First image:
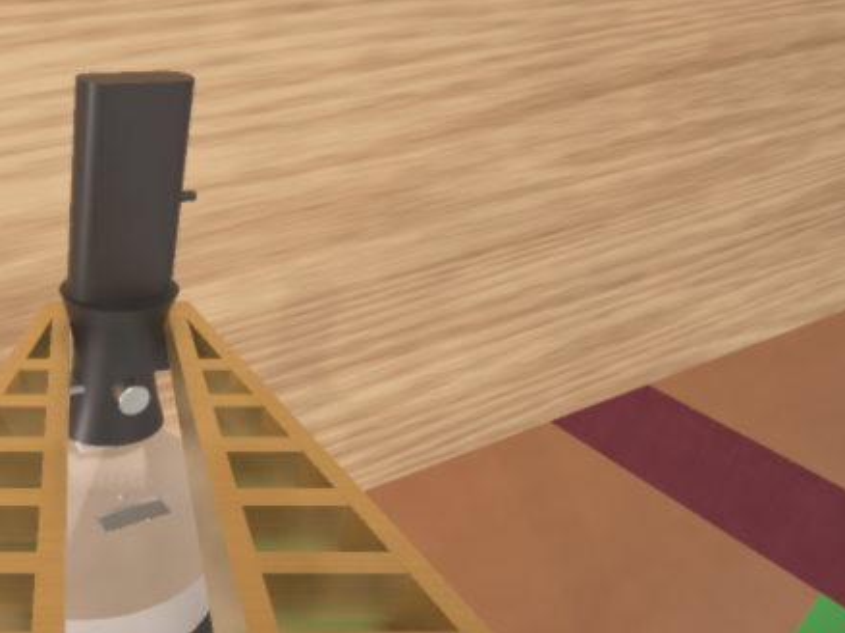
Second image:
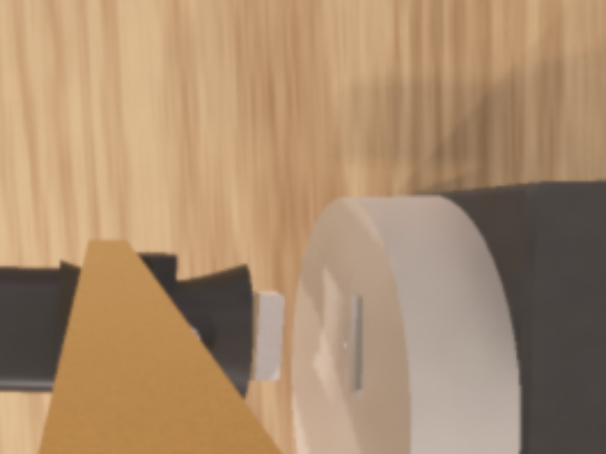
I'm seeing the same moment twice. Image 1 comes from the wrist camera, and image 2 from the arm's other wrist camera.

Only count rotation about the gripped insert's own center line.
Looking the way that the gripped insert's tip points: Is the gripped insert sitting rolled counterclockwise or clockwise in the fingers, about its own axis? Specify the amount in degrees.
20° counterclockwise

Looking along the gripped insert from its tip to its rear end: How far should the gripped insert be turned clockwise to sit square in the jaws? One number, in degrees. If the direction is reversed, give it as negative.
-20

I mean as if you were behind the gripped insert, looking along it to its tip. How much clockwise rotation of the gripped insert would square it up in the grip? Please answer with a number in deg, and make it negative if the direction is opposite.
20

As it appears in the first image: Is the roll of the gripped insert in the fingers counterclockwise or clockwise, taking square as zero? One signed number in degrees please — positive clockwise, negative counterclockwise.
-20
